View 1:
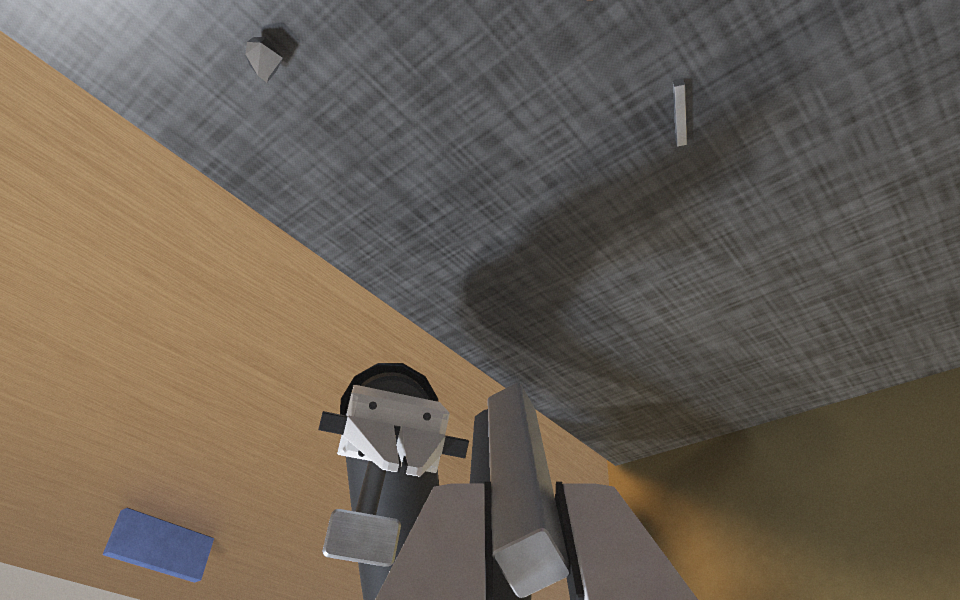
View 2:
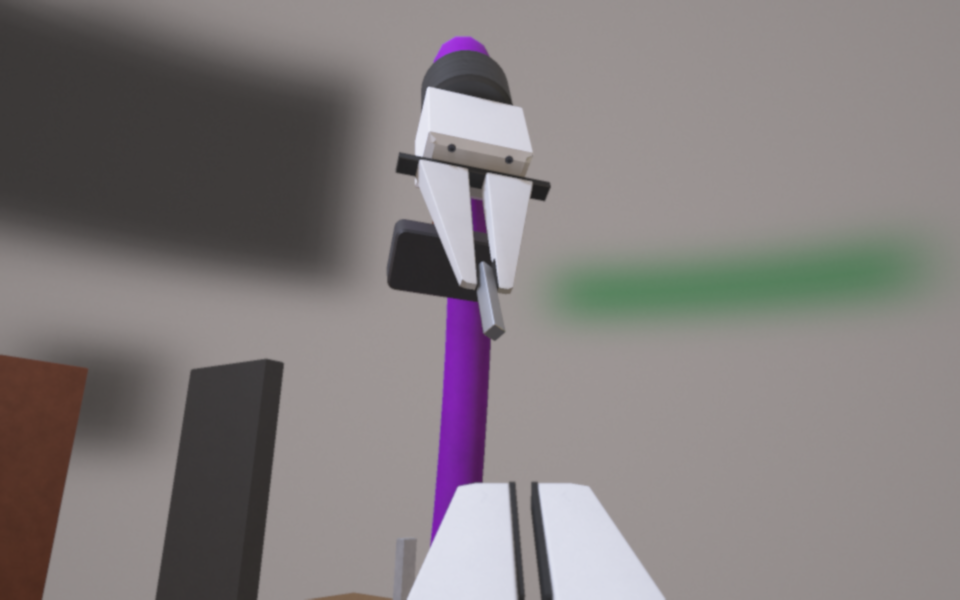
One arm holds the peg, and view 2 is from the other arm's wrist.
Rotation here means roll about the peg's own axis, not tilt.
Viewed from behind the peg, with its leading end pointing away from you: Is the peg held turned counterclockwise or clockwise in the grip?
Counterclockwise

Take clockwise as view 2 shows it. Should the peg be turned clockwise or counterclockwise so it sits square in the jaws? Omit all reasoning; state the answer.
Counterclockwise

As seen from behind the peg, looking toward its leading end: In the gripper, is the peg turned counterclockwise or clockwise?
Counterclockwise

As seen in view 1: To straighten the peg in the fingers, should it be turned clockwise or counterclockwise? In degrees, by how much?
29° clockwise

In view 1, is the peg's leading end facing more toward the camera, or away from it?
Away
